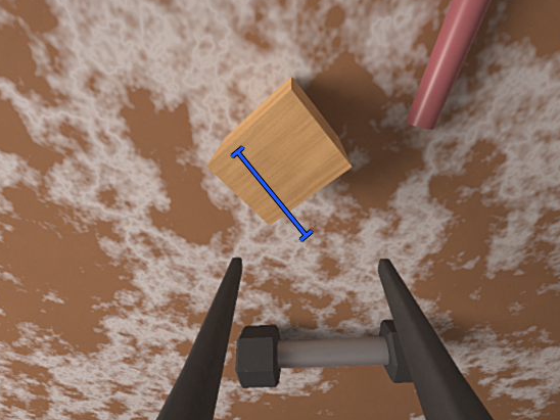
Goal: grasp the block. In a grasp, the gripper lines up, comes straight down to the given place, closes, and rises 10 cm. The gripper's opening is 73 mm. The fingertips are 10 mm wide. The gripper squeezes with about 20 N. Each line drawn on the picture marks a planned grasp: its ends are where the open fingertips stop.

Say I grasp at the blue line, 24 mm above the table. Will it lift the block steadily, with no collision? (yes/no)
no
